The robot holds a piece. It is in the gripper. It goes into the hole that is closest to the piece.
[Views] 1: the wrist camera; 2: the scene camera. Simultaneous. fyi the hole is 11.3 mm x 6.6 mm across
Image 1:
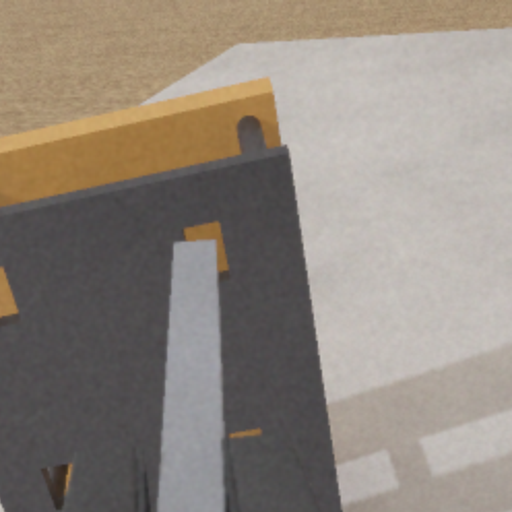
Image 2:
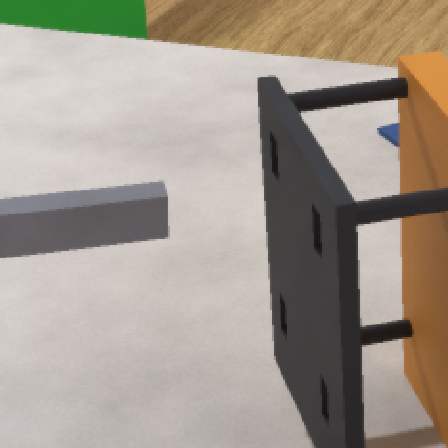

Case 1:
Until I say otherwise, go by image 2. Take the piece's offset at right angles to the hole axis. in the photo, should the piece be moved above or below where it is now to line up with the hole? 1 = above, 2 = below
2
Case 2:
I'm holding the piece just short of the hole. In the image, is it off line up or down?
up
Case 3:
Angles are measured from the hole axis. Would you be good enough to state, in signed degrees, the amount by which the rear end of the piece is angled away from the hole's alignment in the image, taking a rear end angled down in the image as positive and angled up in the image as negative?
-2.2°
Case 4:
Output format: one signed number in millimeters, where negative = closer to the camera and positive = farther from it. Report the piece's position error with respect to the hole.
-4.9
